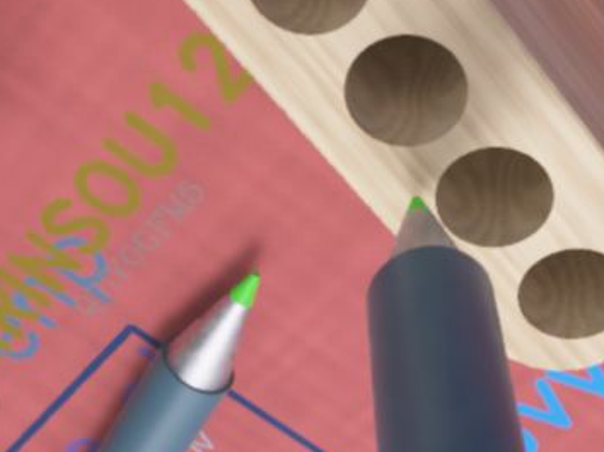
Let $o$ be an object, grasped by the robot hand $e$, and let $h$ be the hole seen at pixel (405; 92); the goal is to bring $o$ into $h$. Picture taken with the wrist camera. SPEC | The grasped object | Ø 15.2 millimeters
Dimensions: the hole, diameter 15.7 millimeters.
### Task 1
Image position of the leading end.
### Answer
(416,201)
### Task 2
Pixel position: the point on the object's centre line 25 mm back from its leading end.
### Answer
(430,304)
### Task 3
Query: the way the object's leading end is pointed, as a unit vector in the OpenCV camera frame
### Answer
[0.00, -0.64, 0.77]
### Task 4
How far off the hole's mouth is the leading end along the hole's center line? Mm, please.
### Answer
2 mm
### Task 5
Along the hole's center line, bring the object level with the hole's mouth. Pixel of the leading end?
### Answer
(416,193)
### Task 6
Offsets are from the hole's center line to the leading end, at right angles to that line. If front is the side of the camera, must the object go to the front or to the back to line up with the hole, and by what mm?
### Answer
To the front, 15 mm.
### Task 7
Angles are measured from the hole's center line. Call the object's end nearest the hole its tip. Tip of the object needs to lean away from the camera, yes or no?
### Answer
No
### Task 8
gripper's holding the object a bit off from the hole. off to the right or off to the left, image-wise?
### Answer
to the right
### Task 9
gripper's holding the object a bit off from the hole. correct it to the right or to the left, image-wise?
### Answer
to the left
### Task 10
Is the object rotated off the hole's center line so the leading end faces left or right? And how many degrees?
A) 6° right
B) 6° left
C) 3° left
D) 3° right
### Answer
B
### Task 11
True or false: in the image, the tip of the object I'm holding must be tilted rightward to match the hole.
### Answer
True
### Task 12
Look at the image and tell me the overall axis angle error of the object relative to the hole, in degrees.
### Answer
8
